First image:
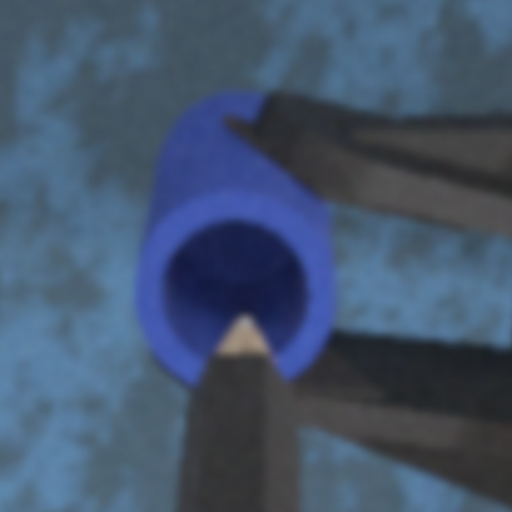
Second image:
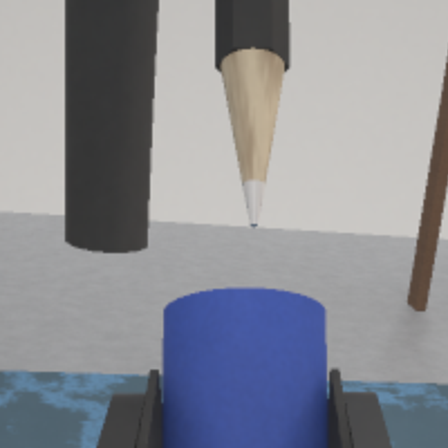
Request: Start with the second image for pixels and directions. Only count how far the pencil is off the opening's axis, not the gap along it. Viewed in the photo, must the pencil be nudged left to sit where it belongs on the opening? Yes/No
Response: Yes

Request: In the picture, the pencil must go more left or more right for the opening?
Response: More left

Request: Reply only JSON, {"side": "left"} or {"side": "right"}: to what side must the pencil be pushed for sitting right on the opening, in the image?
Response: {"side": "left"}
